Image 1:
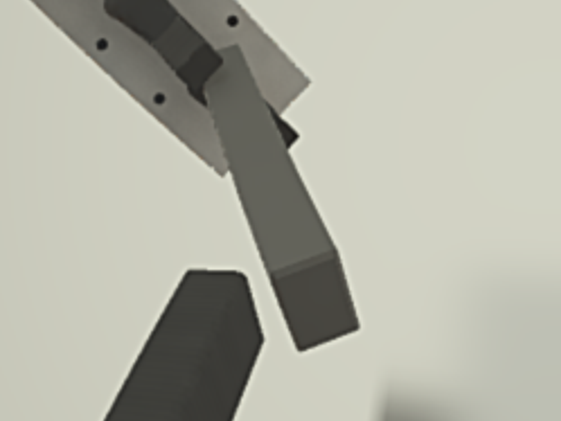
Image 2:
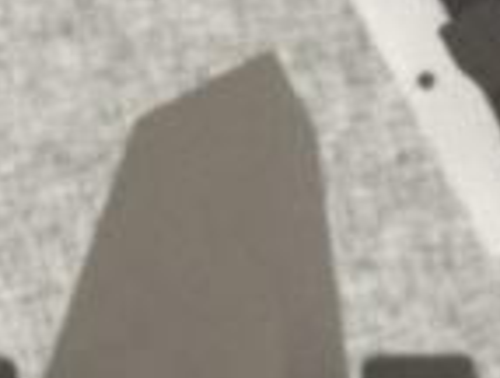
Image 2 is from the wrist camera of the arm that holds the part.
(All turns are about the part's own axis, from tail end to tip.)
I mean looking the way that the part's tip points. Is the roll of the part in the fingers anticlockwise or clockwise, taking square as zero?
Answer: Anticlockwise
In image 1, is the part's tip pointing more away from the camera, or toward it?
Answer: Toward
